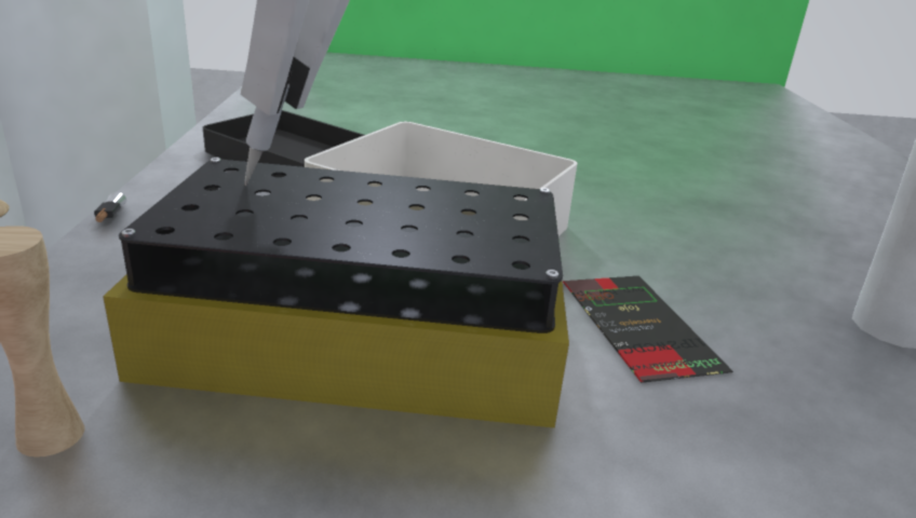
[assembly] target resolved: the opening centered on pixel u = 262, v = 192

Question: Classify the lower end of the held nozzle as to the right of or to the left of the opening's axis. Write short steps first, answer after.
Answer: Lower end at [245, 184], opening at [262, 192]
Gap along the axis ≈ 0.4 mm
Pushed straight in, it lands at [245, 185]
Its miss has a component of 16.7 px to the left
Scale that way ≈ 1.8 px/mm
Offset = 16.7 / 1.8 = 9.3 mm
So: Left
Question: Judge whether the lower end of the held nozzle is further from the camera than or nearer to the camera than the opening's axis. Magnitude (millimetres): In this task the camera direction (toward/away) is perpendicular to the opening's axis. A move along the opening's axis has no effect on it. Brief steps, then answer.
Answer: Lower end at [245, 184], opening at [262, 192]
Gap along the axis ≈ 0.4 mm
Pushed straight in, it lands at [245, 185]
Its miss has a component of 7.8 px further from the camera
Scale that way ≈ 0.64 px/mm
Offset = 7.8 / 0.64 = 12.2 mm
So: Further, 12.2 mm
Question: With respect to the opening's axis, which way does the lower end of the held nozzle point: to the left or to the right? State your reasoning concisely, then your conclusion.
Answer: Lower end at [245, 184]
30 mm back along its center line: [258, 142]
If it were straight, that would be at [241, 134]
The difference has a component of 16.4 px to the right
At about 1.85 px/mm, that's 16.4 / 1.85 = 8.9 mm
Its upper end leans asin(8.9 / 30) = 17° that way, so its lower end points to the left
So: Left
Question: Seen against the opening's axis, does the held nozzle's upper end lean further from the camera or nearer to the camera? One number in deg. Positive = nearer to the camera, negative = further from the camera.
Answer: 14
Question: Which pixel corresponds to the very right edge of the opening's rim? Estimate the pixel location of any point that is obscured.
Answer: [271, 192]
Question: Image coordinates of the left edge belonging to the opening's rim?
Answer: [254, 192]
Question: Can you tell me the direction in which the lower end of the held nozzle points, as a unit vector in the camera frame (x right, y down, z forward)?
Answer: [-0.41, 0.74, 0.53]
